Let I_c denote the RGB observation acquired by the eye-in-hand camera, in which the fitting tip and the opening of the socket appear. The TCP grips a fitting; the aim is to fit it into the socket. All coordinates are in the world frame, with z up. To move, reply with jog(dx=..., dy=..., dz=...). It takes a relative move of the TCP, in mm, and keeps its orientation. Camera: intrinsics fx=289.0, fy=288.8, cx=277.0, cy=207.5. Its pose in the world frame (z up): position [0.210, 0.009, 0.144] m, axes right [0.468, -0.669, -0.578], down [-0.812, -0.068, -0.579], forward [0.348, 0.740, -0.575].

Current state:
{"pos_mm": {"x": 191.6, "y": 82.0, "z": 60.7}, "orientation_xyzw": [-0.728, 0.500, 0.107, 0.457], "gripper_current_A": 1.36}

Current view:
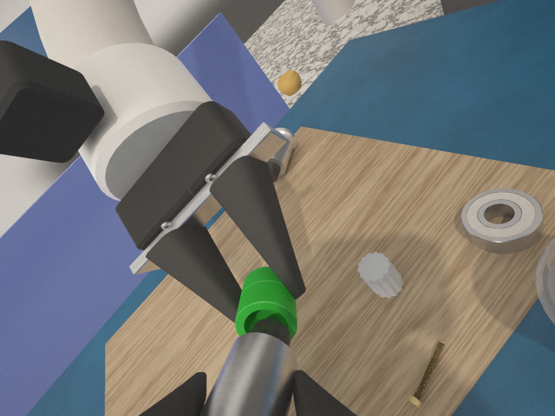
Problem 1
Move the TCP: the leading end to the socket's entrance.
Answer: jog(dx=1.1, dy=3.3, dz=1.2)
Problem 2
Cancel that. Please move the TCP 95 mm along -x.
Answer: jog(dx=-95.0, dy=0.0, dz=0.0)
